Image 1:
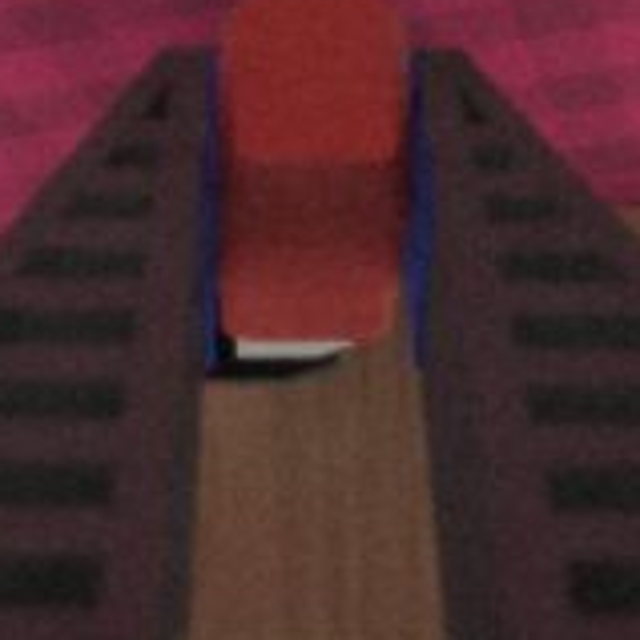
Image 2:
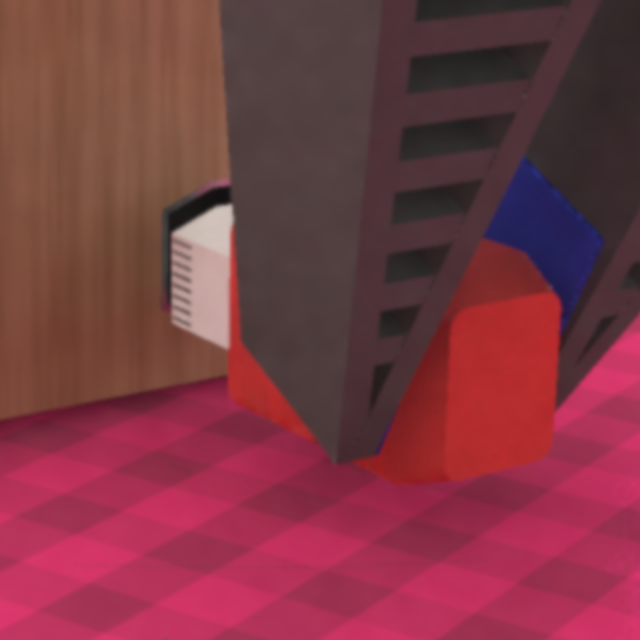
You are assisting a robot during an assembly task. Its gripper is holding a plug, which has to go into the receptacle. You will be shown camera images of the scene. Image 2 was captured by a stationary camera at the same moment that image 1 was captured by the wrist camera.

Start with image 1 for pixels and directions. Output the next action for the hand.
Move the plug 3.8 mm to the left. Then push it straight in.
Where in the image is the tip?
(303,296)
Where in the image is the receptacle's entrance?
(268,317)
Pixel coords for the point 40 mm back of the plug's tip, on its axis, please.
(313,105)
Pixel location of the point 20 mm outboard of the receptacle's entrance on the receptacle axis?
(268,239)
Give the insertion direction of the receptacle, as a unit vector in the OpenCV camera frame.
[0.00, 0.51, 0.86]
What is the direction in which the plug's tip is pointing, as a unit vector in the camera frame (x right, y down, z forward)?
[0.00, 0.51, 0.86]
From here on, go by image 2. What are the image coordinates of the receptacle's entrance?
(222,250)
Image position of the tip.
(225,268)
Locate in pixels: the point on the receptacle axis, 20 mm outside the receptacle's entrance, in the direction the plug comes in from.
(331,295)
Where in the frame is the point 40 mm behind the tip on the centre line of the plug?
(467,371)
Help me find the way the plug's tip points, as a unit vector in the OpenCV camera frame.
[-0.54, -0.25, 0.81]
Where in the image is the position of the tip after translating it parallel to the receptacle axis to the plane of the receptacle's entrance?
(193,255)
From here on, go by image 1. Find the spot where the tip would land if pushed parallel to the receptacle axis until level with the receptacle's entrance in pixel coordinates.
(302,318)
